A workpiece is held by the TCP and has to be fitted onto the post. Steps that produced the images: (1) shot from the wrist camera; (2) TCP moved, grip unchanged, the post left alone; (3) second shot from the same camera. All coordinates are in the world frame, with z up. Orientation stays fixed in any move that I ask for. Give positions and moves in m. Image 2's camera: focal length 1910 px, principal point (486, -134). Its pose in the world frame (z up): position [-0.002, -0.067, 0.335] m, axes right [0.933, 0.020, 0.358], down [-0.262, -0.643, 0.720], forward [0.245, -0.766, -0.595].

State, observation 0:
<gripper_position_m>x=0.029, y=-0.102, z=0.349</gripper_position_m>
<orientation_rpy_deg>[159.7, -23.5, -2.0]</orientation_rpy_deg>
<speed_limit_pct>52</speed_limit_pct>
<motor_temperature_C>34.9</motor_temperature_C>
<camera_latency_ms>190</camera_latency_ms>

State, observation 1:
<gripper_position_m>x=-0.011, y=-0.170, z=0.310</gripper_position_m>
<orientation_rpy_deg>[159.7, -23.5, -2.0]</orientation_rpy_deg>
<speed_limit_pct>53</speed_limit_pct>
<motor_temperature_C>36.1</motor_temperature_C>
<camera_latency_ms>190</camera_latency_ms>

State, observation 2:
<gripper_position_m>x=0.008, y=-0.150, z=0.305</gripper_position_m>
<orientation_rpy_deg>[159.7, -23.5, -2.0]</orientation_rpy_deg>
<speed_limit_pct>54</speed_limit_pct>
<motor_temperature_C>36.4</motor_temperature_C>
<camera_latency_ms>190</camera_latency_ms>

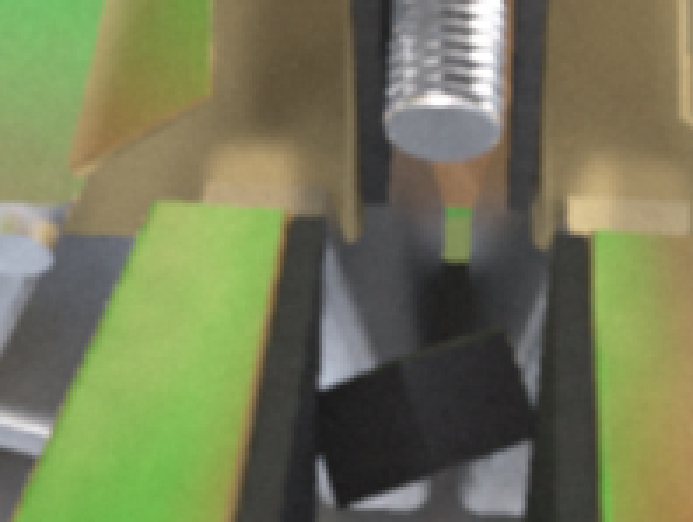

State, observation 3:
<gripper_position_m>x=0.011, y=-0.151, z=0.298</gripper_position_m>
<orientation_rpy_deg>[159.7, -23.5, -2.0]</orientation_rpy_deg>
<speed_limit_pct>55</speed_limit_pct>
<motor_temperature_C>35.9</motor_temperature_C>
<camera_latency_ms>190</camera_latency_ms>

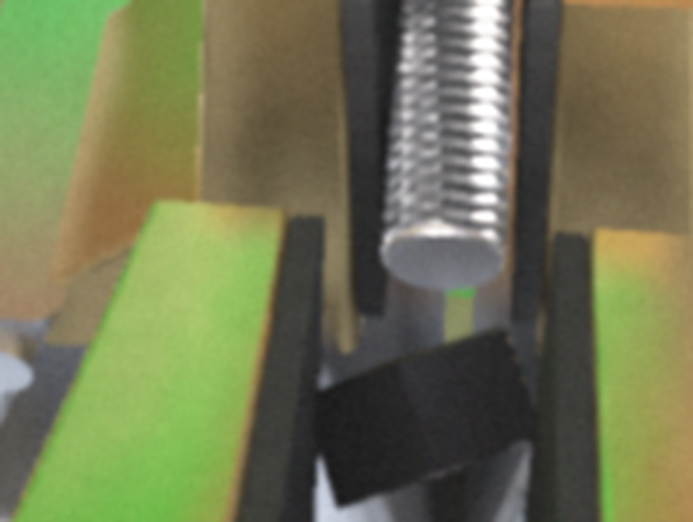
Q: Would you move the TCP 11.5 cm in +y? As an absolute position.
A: x=0.011, y=-0.036, z=0.298
